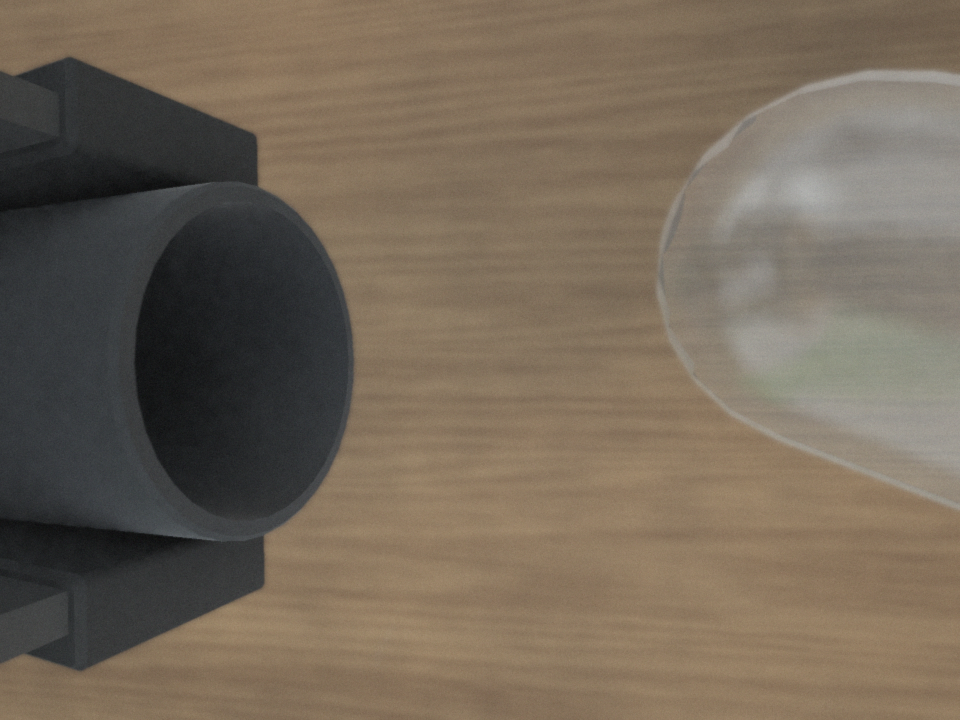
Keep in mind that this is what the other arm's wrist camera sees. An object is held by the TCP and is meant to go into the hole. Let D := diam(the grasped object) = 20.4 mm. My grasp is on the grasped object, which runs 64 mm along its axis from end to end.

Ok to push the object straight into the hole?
Not yet. Swing the object's tail end 21 deg toward the top of the picture and 8 deg to the far side, pivoting on its tip. Move the object 8.0 mm toward the bottom of the picture. Then guide it straight in.

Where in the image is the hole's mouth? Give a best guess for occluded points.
(266, 360)

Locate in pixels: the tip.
(672, 223)

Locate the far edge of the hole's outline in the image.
(347, 347)

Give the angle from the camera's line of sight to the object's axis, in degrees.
79 deg

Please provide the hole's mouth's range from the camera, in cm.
5.2 cm

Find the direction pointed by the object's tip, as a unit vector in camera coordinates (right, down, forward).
[-0.85, -0.35, 0.40]

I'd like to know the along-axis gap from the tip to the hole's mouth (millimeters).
30.4 mm

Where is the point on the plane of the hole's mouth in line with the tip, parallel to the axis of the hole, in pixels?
(265, 257)

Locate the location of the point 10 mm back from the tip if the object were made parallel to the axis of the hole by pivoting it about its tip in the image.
(858, 207)

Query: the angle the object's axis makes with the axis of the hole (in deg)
22 deg
